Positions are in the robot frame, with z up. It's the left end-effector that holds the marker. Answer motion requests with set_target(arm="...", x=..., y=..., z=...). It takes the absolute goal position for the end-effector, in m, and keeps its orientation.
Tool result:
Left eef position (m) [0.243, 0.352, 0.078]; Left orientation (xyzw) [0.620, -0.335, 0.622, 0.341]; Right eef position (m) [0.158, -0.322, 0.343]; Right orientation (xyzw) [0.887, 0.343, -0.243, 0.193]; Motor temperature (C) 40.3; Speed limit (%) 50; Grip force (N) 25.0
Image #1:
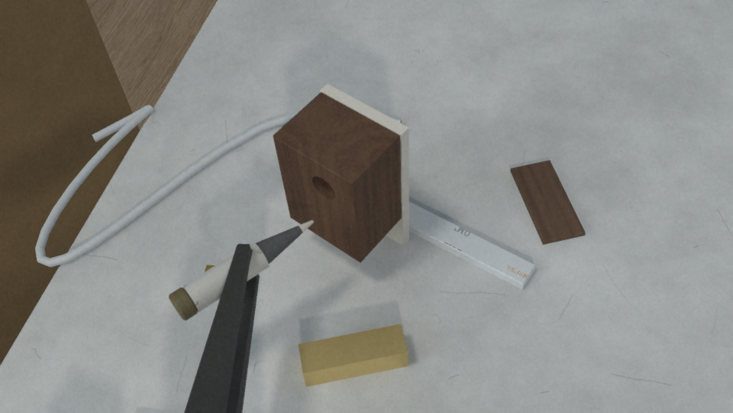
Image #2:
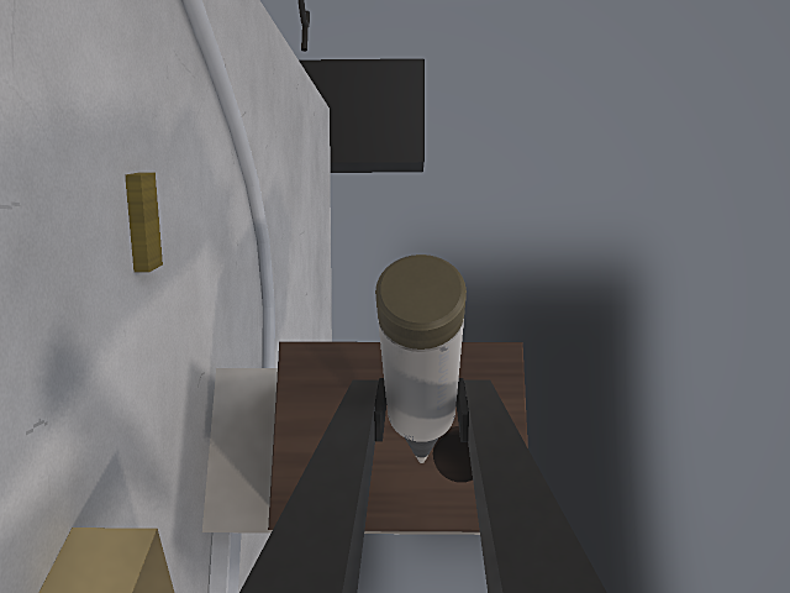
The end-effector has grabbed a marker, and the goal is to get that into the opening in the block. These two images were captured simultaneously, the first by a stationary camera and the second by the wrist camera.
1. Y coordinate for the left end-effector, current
0.352
